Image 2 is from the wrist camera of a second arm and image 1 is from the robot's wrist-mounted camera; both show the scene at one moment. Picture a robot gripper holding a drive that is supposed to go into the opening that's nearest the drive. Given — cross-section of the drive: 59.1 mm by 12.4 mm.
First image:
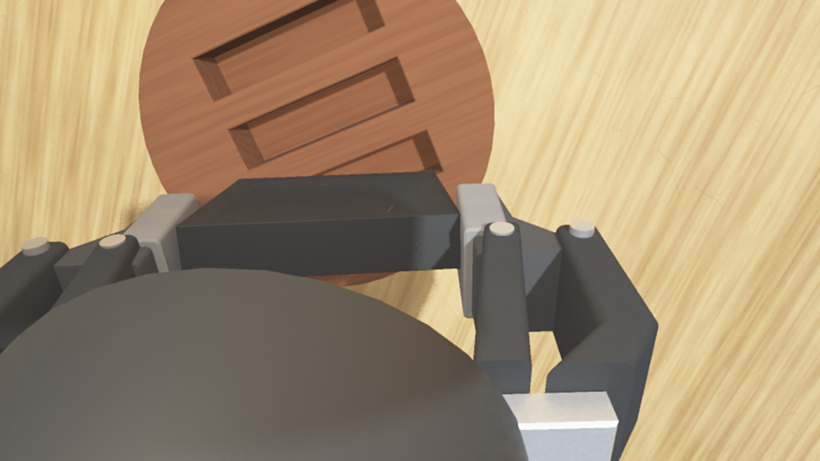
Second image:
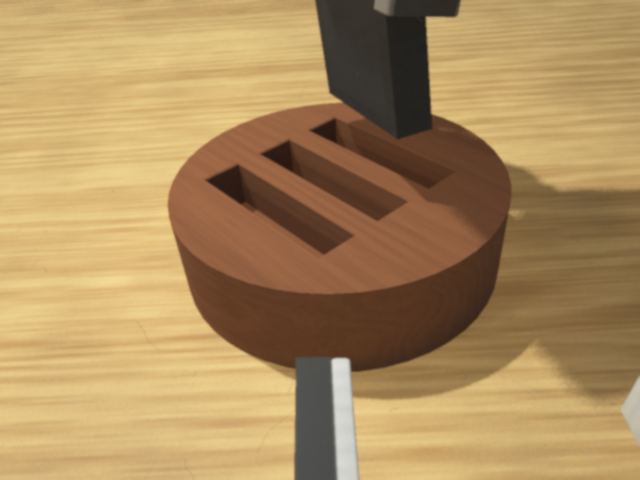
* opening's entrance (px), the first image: (350, 184)
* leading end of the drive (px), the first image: (339, 194)
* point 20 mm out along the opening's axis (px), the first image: (338, 200)
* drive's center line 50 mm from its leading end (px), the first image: (324, 241)
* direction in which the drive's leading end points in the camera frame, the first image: [-0.07, -0.26, 0.96]
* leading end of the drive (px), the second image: (375, 109)
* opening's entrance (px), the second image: (377, 148)
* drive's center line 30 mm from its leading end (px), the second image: (365, 21)
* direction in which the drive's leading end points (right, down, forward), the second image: [0.16, 0.84, 0.53]
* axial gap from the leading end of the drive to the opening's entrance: 16 mm
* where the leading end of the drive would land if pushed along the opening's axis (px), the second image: (375, 149)
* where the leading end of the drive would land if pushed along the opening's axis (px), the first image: (348, 182)
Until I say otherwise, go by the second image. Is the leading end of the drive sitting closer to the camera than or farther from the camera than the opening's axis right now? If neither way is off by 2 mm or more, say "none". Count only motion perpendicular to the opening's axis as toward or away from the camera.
none
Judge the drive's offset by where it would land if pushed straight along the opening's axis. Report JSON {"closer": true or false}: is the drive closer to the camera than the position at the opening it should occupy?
{"closer": true}
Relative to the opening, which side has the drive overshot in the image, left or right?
Left
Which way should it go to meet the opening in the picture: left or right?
Right
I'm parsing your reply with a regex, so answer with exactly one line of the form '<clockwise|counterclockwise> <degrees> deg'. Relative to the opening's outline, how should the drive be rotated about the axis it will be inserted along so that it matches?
counterclockwise 21 deg
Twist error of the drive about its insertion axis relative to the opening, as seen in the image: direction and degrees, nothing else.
clockwise 21°
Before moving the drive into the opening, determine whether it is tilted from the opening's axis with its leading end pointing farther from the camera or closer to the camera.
closer
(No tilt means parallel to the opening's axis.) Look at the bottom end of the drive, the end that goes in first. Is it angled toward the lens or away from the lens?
toward
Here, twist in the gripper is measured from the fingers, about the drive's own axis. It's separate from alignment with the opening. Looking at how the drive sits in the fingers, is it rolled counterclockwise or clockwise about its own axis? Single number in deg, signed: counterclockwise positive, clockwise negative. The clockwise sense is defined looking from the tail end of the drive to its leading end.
0
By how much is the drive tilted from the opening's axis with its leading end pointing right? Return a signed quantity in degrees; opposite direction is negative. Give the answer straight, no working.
6
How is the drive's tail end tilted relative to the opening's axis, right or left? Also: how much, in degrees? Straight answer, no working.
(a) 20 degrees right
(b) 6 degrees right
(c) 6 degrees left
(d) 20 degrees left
c
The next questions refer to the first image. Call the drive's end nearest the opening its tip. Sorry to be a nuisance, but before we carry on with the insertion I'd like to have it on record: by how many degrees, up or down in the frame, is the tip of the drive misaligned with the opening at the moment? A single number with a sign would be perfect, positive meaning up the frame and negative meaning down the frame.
-3°
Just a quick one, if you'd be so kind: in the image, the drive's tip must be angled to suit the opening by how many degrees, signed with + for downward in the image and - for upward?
-3°
